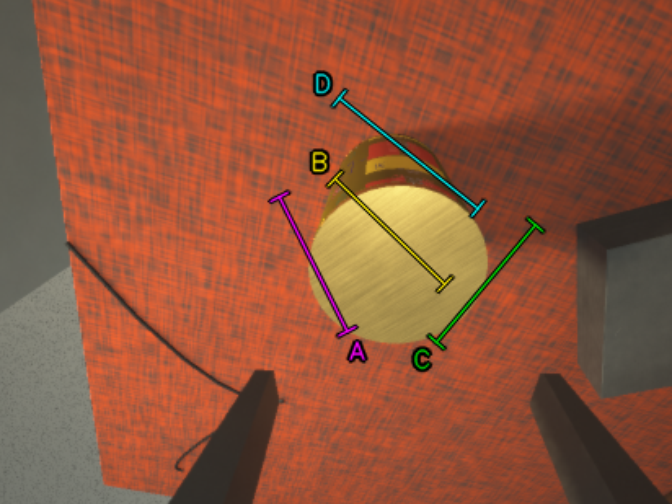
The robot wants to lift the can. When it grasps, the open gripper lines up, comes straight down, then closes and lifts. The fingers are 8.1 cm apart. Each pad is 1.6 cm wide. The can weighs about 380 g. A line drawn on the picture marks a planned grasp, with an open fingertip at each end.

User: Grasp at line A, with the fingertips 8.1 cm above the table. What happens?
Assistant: It slips out as the fingers close.
